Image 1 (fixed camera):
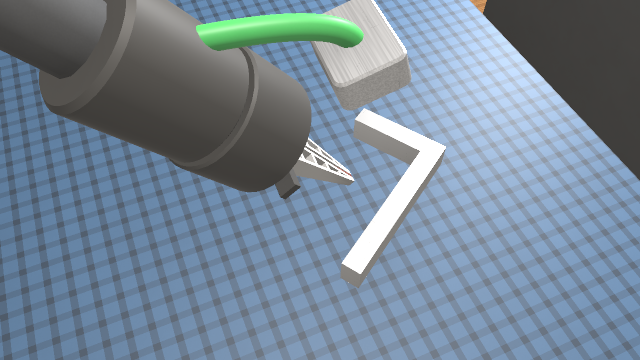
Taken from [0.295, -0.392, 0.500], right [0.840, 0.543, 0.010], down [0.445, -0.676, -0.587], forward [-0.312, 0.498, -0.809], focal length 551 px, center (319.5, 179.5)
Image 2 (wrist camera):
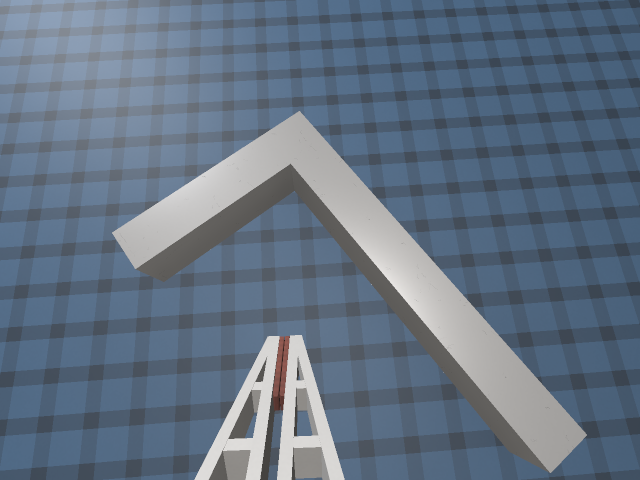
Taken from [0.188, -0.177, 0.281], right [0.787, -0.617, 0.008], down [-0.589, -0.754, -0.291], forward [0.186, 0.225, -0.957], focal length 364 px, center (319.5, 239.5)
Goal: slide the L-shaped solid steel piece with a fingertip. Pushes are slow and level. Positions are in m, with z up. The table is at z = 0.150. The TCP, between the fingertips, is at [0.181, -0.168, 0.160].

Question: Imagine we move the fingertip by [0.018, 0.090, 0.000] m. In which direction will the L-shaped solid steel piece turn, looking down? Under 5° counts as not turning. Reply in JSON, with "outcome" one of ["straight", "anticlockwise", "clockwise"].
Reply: {"outcome": "clockwise"}
